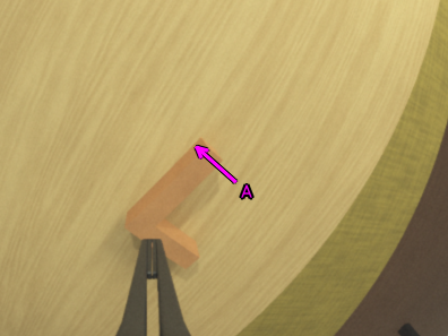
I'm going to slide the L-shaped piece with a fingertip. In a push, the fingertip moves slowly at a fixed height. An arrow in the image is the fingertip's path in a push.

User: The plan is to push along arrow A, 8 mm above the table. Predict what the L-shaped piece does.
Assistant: It slides, and turns counterclockwise by about 20° (seen from above).
